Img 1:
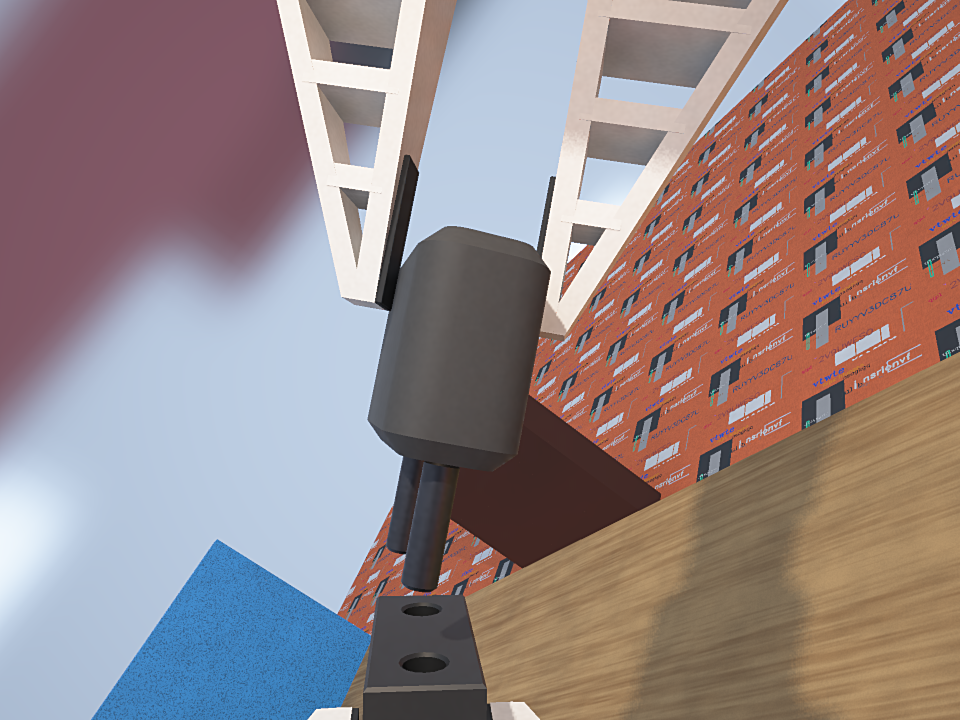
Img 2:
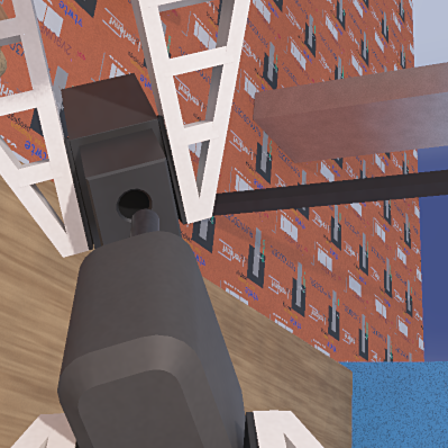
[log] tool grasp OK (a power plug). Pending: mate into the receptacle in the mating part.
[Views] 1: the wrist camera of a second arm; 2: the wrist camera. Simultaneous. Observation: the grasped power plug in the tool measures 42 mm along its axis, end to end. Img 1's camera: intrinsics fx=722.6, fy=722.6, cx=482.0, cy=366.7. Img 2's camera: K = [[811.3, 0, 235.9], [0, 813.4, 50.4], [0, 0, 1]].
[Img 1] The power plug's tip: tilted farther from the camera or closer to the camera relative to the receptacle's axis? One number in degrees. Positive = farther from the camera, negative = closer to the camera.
-3
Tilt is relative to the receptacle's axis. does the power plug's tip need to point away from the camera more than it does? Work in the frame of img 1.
yes
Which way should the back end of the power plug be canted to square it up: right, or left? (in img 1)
It should be canted left.
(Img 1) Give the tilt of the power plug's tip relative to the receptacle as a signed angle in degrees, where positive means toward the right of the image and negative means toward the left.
-10°
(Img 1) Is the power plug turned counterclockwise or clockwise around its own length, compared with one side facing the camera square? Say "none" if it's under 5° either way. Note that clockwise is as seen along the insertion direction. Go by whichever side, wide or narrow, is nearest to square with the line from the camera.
counterclockwise
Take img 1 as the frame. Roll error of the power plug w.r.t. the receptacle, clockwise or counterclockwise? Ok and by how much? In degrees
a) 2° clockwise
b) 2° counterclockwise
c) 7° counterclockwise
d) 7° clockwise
c
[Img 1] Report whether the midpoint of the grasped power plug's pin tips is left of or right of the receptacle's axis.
left
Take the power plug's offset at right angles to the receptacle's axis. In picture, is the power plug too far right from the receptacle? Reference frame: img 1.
No
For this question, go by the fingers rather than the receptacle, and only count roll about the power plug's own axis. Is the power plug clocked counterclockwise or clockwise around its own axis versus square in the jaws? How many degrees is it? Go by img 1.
19° counterclockwise
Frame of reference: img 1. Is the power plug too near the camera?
Yes
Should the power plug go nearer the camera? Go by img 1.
No
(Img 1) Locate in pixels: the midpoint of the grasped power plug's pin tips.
[408, 568]
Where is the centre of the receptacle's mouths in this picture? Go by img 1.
[422, 633]
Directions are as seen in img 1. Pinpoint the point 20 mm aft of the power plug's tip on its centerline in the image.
[437, 415]
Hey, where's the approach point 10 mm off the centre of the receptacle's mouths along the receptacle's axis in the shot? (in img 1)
[423, 557]
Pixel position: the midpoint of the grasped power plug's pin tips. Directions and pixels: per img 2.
[163, 270]
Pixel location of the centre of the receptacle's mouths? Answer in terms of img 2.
[145, 256]
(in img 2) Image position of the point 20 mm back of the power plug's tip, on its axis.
[163, 352]
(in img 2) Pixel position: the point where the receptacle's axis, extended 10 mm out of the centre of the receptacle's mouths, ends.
[154, 285]
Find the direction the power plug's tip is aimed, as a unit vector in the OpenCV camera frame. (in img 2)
[-0.08, -0.30, 0.95]
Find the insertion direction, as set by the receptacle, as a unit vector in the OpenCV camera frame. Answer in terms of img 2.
[-0.25, -0.22, 0.94]
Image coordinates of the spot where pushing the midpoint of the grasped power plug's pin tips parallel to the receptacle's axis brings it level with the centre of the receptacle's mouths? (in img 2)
[155, 244]
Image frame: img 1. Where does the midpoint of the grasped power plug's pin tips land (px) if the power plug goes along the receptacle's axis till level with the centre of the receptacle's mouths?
[407, 637]
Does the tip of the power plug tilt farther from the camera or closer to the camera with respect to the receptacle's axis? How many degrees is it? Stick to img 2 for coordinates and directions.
2° closer
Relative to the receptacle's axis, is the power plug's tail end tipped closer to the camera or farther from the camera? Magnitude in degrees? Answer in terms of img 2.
2° farther
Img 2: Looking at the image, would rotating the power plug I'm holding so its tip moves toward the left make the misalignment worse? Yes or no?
No
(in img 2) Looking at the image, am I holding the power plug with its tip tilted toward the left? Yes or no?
No
